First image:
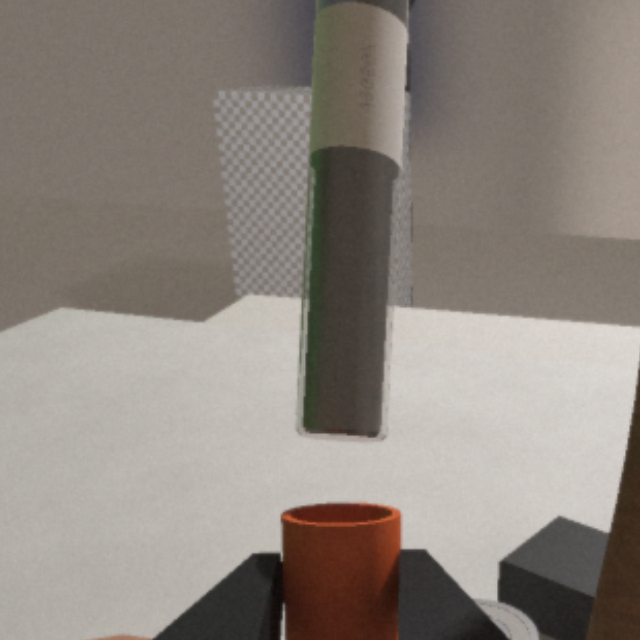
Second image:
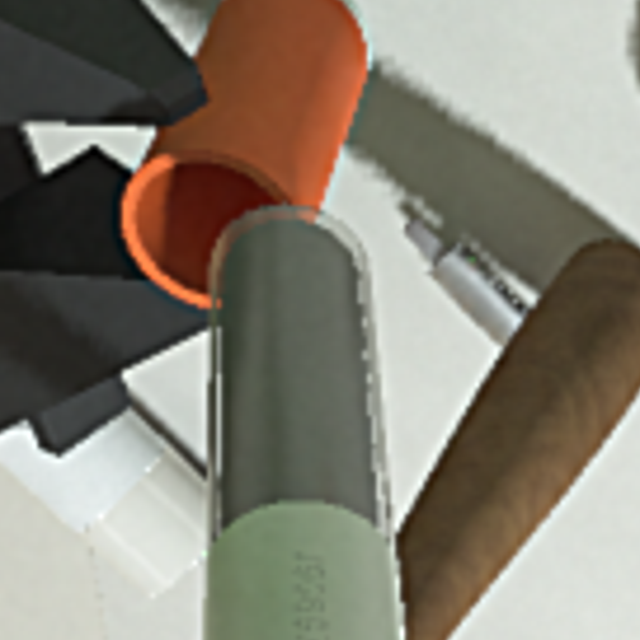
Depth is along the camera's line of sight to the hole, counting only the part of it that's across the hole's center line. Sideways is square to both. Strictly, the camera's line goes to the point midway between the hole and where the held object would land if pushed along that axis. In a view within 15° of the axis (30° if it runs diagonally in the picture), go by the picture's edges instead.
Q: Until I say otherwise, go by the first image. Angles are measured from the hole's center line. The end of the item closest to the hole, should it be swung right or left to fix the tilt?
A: It should be swung right.
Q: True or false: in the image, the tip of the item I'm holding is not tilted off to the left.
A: False
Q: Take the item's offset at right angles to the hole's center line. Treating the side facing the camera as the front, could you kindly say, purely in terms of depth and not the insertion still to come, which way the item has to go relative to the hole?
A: Toward the front
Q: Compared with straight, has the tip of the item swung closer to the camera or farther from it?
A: closer
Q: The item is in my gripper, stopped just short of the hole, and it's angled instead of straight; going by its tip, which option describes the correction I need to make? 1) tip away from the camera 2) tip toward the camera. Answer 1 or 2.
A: 1
